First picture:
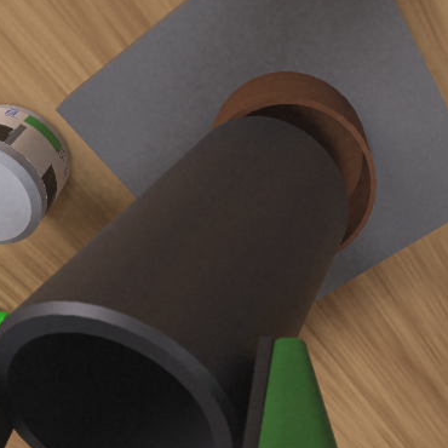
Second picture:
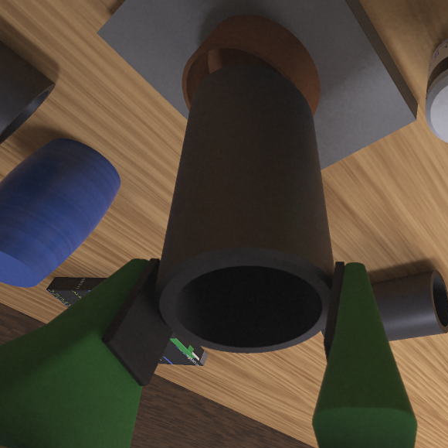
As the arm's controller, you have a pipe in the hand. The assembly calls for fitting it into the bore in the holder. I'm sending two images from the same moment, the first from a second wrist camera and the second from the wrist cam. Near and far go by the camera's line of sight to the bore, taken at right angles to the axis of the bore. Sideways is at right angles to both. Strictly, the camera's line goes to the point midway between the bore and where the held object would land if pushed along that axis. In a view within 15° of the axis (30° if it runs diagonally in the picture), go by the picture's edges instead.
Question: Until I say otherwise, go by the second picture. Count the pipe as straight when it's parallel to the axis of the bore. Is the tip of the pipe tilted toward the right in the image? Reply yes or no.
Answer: no
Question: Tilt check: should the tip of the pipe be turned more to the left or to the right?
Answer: right
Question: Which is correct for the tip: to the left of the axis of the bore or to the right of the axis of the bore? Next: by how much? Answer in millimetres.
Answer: right, 4.6 mm
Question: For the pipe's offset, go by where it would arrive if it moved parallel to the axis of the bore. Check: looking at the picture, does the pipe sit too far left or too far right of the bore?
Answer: Too far right
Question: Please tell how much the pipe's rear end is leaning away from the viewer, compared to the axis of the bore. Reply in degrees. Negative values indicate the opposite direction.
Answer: -10
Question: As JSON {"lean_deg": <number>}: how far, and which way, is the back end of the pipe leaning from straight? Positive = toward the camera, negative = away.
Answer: {"lean_deg": 10}
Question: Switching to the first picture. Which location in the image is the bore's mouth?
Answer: [290, 189]
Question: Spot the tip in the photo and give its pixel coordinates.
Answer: [267, 202]
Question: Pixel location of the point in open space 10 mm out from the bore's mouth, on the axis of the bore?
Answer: [291, 205]
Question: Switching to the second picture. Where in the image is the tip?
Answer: [255, 125]
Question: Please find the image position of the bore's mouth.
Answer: [246, 110]
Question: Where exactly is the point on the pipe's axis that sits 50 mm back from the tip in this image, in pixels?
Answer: [253, 227]
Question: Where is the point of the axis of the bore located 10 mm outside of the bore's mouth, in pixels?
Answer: [237, 125]
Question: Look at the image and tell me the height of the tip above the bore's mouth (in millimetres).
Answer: 8.6 mm
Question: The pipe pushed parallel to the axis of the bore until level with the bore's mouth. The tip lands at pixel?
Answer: [262, 112]
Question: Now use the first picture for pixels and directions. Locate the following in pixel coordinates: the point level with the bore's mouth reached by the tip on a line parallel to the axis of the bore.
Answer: [268, 187]
